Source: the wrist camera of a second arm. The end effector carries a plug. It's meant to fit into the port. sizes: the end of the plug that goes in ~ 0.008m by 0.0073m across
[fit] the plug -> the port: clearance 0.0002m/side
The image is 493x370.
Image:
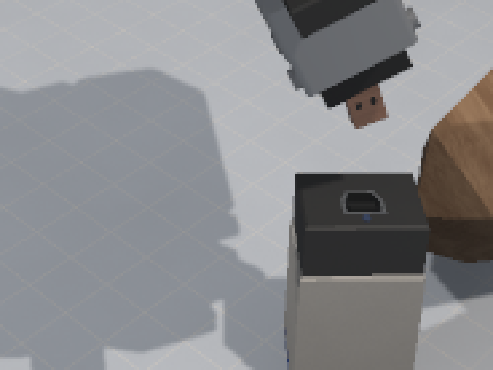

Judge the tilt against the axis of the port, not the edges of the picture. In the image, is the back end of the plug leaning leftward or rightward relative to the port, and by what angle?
Leftward, 19°
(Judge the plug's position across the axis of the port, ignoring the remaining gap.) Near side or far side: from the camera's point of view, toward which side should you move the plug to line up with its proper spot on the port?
Near side
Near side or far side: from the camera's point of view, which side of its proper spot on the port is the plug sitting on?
Far side
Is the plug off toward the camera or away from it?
away
